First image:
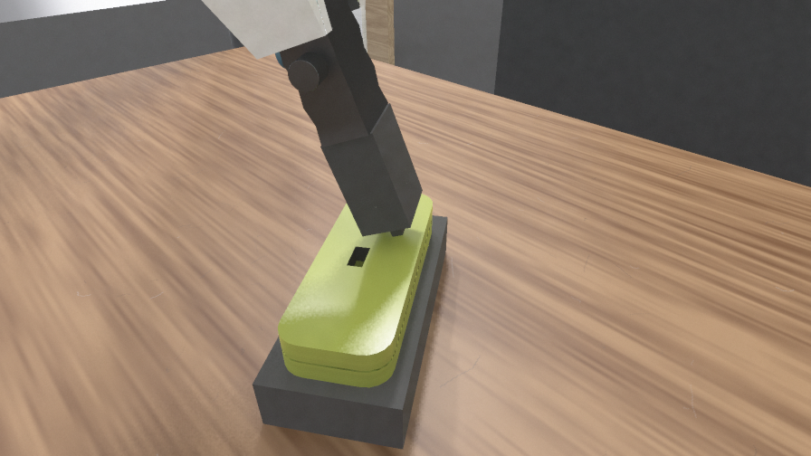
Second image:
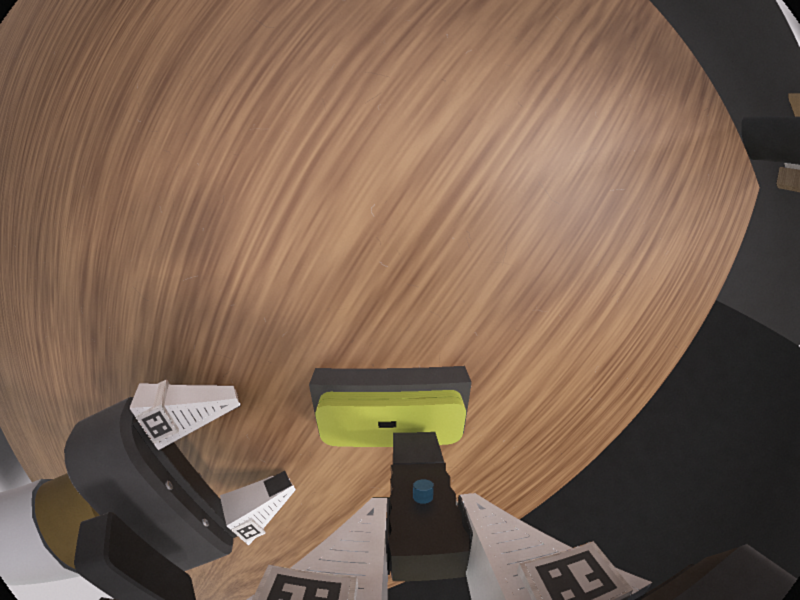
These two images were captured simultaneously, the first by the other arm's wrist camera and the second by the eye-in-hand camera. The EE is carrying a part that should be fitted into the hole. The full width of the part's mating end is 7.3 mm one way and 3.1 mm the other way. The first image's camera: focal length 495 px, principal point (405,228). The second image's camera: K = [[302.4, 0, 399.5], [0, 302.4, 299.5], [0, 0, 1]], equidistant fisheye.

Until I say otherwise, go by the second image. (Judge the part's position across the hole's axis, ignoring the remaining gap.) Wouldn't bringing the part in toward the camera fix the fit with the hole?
Yes

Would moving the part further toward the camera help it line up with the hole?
Yes

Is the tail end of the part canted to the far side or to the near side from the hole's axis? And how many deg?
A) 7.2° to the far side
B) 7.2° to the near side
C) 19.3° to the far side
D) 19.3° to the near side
D

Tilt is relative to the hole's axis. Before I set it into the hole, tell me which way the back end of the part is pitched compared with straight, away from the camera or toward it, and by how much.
Toward the camera by 19.3°

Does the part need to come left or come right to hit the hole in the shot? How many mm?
Left, 11.5 mm
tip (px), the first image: (400,228)
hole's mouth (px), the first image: (358,256)
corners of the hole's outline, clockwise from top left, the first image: (355,246), (370,248), (362,267), (346,265)
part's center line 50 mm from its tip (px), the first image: (326,50)
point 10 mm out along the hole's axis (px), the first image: (356,224)
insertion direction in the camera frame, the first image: [0.00, 0.82, 0.57]
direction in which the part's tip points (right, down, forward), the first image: [0.33, 0.80, 0.49]
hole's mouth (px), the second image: (387,424)
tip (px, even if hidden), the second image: (413,440)
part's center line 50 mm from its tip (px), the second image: (422,507)
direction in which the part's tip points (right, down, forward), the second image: [-0.01, 0.00, 1.00]
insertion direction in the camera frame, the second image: [-0.03, -0.33, 0.94]
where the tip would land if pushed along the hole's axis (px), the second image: (413,437)
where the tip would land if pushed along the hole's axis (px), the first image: (400,234)

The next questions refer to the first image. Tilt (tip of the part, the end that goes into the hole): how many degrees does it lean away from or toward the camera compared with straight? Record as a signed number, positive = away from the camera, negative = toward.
-4.3°

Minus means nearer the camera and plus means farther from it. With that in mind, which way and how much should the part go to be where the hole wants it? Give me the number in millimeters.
-9.1 mm

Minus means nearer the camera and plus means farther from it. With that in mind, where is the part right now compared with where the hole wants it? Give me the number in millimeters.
+9.1 mm
